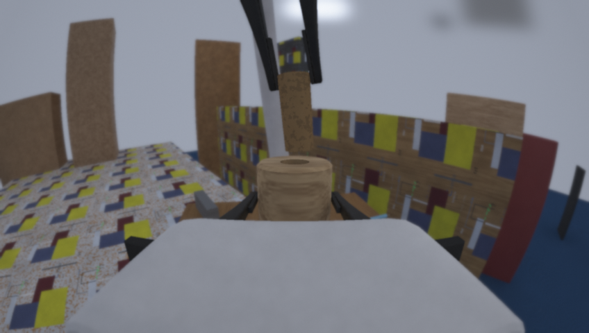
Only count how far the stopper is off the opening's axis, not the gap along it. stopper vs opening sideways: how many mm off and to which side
3 mm, right

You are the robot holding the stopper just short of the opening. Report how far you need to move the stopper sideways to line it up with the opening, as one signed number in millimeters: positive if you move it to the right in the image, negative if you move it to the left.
-3 mm

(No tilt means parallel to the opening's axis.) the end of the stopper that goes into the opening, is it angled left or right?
right
